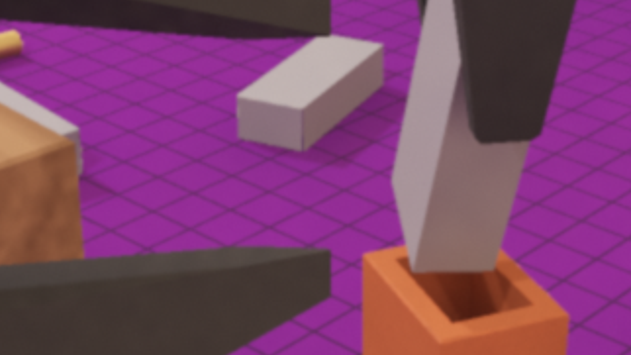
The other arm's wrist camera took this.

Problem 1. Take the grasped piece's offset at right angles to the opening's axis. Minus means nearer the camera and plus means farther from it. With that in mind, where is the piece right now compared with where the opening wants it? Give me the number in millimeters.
+6 mm
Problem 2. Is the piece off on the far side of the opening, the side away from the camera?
Yes
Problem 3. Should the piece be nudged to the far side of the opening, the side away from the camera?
No
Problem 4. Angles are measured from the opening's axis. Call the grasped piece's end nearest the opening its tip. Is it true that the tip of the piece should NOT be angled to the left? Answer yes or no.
yes
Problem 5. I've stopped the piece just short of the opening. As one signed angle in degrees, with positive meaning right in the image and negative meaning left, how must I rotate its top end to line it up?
-8°
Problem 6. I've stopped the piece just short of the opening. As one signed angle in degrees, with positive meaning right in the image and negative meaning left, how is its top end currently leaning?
8°
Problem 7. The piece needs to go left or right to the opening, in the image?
Right
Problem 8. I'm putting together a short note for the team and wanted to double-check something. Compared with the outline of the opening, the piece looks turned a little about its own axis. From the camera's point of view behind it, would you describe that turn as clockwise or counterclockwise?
Clockwise
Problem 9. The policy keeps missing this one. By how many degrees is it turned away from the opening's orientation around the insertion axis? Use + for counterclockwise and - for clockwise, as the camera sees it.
-13°
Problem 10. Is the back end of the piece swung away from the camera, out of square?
No
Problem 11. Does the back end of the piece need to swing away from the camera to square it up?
Yes
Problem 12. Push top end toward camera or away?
away
